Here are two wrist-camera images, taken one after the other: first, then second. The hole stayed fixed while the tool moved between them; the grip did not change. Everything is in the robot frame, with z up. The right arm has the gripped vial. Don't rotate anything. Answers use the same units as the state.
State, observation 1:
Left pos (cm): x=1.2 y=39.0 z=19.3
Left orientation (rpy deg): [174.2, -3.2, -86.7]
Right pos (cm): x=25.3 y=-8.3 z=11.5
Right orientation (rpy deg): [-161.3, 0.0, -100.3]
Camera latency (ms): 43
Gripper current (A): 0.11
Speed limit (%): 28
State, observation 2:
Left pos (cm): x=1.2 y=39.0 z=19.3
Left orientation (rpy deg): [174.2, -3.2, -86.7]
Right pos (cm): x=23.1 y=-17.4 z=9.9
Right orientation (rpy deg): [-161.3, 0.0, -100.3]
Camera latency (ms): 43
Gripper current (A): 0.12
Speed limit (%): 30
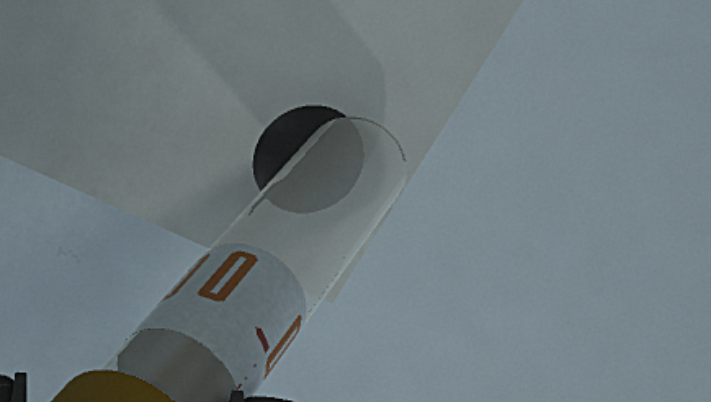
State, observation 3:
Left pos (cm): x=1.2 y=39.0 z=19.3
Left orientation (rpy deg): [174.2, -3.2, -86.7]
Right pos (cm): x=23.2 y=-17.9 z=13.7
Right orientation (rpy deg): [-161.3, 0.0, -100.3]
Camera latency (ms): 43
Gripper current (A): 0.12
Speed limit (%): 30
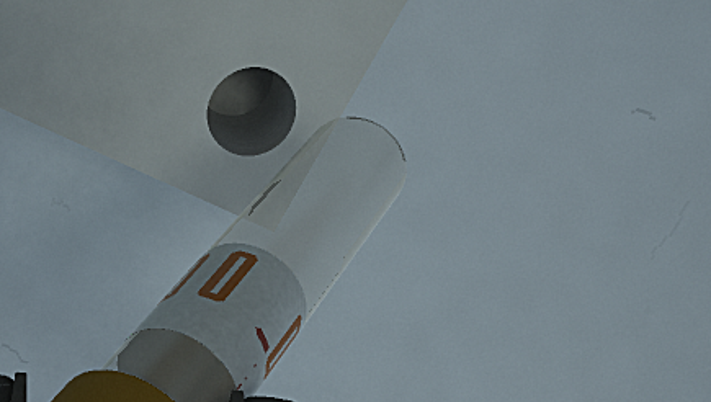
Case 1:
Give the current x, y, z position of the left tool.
x=1.2 y=39.0 z=19.3
